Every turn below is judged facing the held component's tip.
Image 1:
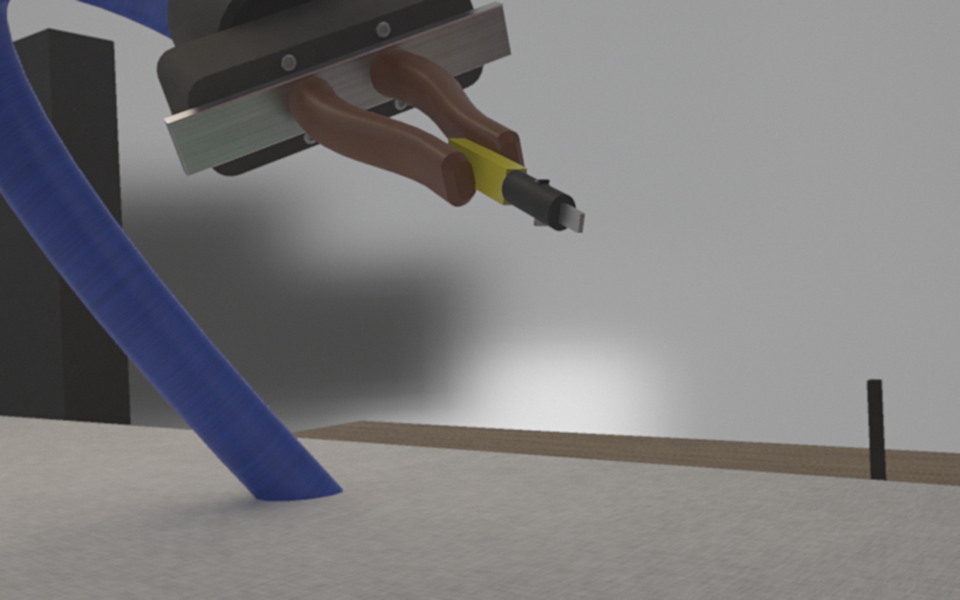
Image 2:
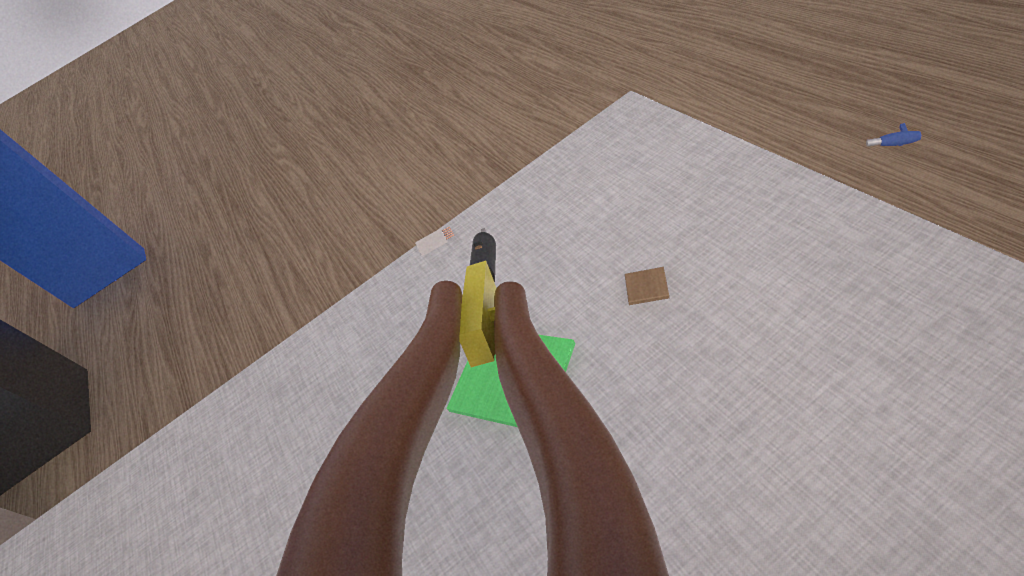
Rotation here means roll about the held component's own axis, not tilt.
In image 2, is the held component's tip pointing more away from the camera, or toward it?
away
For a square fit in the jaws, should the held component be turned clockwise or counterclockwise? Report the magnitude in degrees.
20 degrees counterclockwise
